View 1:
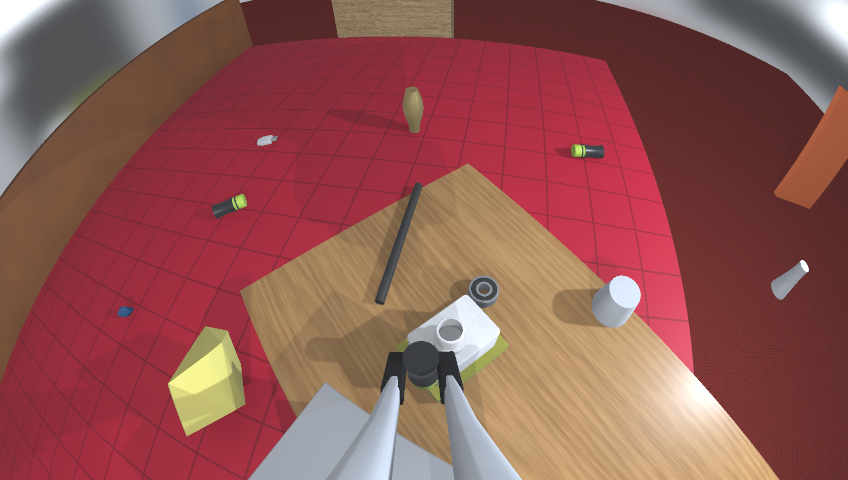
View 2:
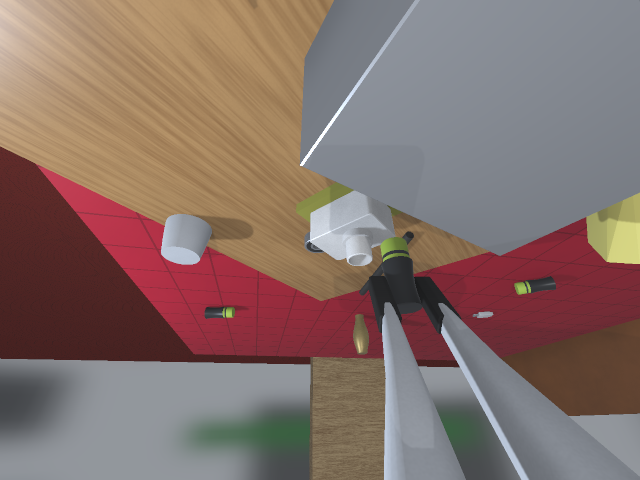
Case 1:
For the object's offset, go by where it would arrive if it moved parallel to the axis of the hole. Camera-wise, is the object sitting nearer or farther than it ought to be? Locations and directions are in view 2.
nearer
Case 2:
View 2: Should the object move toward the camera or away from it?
away
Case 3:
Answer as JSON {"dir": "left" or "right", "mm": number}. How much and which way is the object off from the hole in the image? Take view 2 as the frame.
{"dir": "right", "mm": 20}
